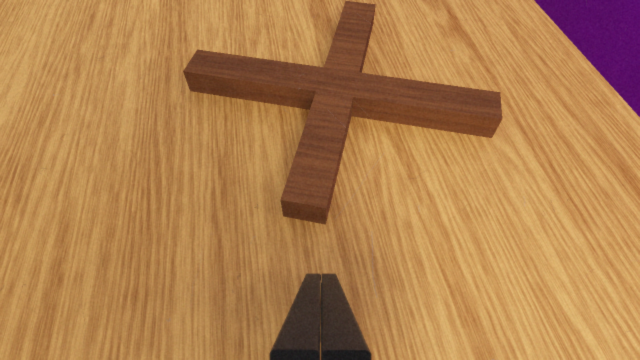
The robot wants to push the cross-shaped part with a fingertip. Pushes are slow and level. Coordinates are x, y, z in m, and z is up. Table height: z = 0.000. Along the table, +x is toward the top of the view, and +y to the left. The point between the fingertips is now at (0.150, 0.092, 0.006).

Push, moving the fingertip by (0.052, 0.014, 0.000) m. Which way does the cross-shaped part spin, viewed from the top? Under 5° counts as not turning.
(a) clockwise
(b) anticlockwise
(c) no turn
a

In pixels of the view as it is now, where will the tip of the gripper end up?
(290, 172)

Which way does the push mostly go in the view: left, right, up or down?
up

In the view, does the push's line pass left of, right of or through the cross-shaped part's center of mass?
Left of it
